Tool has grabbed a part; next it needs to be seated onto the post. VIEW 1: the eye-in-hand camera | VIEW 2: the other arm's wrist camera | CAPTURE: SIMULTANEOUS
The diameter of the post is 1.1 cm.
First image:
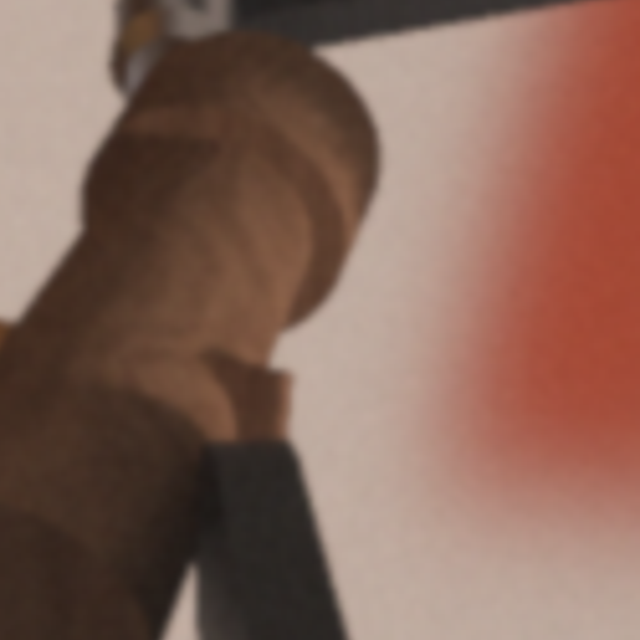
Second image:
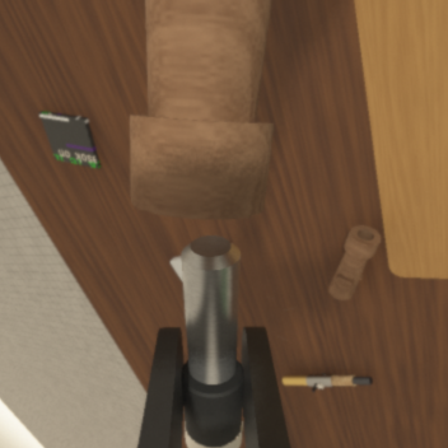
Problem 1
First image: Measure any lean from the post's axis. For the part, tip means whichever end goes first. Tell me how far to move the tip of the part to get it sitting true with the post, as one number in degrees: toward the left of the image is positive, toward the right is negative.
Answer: 16.1°
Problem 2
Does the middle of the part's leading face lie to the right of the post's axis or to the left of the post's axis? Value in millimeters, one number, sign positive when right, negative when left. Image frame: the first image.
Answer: 6.6
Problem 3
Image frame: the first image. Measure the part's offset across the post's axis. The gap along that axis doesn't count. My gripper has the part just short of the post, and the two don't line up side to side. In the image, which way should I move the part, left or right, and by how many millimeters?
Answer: Left, 6.6 mm
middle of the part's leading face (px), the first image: [252, 147]
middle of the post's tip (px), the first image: [172, 75]
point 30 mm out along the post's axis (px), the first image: [163, 283]
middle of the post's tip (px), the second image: [210, 245]
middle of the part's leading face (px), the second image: [197, 205]
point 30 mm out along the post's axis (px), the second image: [207, 57]
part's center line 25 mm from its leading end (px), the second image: [207, 12]
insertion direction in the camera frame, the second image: [0.03, 0.76, 0.65]
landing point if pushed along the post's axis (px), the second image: [199, 265]
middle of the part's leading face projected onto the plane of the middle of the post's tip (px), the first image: [251, 77]
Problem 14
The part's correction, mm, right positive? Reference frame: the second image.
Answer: 2.0 mm
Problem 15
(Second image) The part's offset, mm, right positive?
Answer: -2.0 mm
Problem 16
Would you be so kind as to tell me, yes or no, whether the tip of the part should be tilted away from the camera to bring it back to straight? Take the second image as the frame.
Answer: Yes
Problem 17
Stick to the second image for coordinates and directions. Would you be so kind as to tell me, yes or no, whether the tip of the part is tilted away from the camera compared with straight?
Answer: No
